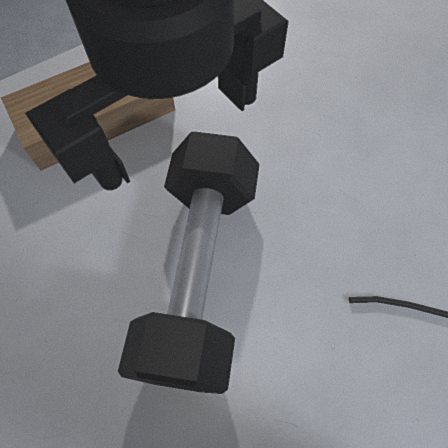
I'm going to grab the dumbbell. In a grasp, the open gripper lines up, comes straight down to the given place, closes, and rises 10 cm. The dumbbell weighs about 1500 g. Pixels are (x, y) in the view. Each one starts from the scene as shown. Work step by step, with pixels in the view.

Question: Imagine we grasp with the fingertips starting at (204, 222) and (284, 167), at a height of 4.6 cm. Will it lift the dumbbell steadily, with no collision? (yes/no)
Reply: Way in: clear.
The fingers overlap it by 1.4 cm from their tips.
They meet a corner or a slope.
That's too steep for friction to hold.
Answer: no

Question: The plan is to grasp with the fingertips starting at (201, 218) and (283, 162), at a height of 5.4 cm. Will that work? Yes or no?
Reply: Way in: clear.
The fingers overlap it by 0.7 cm from their tips.
They meet a corner or a slope.
That's too steep for friction to hold.
Answer: No
